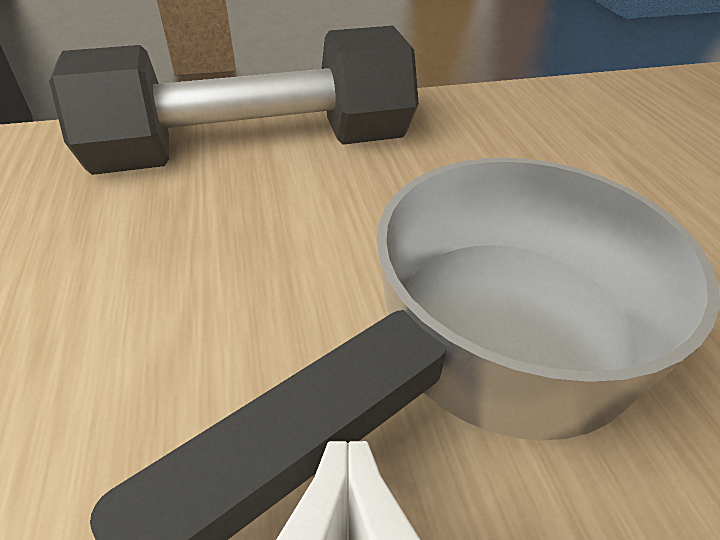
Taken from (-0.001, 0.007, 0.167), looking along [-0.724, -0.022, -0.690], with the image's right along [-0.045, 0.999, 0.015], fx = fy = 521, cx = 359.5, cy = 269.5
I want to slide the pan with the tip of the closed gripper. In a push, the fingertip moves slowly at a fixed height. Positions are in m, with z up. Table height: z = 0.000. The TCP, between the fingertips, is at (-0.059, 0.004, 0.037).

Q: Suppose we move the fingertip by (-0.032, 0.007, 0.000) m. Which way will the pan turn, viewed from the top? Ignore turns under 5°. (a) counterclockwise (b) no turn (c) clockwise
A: c
